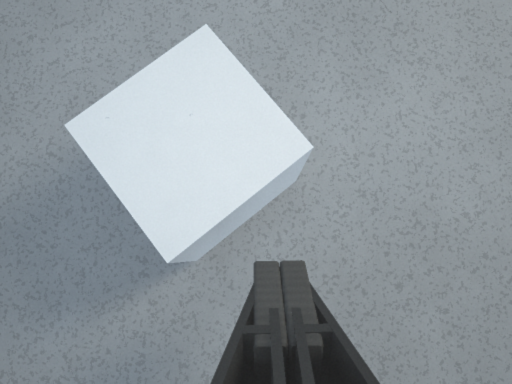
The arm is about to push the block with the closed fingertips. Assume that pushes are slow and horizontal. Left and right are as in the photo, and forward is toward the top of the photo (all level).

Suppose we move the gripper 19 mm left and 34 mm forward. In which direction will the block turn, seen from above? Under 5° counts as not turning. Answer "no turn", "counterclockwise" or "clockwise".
no turn

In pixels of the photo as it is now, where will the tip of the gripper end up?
(214, 170)

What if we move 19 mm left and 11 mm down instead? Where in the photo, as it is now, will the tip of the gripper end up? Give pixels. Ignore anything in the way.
(217, 284)

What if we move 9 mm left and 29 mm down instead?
(248, 280)

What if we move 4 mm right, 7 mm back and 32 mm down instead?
(284, 298)
